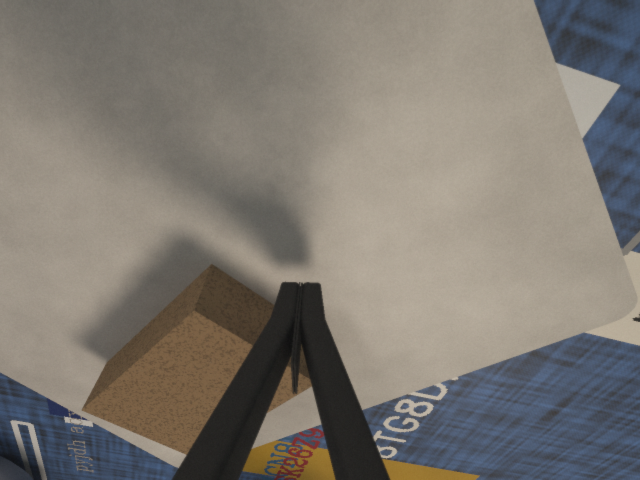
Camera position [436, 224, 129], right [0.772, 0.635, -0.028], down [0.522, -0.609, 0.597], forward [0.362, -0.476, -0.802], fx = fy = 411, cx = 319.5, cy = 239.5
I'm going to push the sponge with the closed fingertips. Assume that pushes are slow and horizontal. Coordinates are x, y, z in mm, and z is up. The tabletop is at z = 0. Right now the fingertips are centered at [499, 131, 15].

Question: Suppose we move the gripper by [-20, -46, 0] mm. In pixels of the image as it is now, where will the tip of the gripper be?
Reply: [196, 333]

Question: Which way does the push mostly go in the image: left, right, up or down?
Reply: left

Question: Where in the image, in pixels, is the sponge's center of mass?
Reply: [201, 372]

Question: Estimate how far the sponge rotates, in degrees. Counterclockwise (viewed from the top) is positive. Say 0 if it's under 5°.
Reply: 19

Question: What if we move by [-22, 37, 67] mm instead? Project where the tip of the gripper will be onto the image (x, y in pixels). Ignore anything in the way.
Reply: [309, 386]

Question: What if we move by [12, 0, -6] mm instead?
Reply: [324, 300]

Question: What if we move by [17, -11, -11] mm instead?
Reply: [318, 313]
